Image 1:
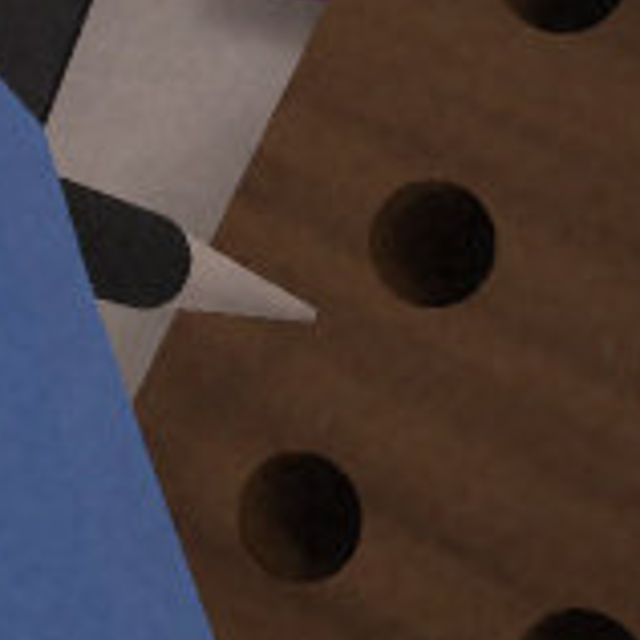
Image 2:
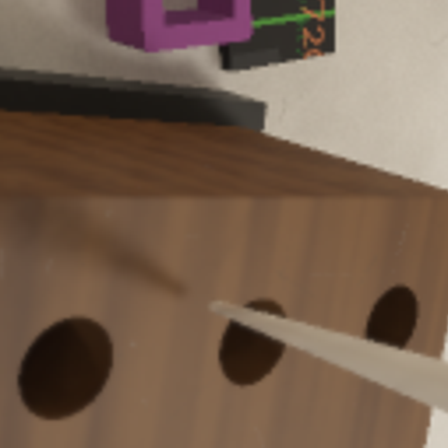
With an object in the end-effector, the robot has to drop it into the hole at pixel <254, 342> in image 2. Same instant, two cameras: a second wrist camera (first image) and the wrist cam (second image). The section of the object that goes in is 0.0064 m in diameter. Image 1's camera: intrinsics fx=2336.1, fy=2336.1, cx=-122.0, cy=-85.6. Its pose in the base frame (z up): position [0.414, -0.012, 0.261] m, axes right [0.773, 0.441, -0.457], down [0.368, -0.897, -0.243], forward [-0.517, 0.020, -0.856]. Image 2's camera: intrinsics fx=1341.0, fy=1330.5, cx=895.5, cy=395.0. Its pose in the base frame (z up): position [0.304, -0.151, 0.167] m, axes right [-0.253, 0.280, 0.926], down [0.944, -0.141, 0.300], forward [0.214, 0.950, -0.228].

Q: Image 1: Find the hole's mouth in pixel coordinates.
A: [431, 243]
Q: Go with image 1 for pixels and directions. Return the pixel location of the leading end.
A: [309, 314]
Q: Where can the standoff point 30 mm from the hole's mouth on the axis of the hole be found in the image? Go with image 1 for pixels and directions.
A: [334, 196]
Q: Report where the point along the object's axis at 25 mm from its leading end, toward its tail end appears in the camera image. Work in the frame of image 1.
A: [217, 283]
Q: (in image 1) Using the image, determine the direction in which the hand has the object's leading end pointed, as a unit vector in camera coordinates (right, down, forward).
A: [0.46, 0.24, 0.86]
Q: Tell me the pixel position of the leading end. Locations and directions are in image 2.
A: [213, 305]
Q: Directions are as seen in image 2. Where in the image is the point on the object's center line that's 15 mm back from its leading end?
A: [319, 342]
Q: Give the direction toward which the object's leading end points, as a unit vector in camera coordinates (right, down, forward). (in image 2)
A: [-0.93, -0.30, 0.23]
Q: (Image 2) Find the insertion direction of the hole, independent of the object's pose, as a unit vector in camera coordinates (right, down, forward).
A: [-0.93, -0.30, 0.23]
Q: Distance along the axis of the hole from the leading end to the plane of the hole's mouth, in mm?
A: 2.4 mm
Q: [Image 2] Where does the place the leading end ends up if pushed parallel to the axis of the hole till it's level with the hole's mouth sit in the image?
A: [196, 299]
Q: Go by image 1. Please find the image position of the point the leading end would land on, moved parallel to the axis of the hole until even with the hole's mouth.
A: [317, 316]
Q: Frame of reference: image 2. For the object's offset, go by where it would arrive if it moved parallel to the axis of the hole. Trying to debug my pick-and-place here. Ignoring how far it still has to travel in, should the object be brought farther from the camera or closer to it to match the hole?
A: Farther
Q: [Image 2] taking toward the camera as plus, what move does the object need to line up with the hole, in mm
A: -12.1 mm
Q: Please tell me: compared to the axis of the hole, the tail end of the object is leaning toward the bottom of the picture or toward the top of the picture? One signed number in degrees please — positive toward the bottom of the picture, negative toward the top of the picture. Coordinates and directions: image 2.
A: 0
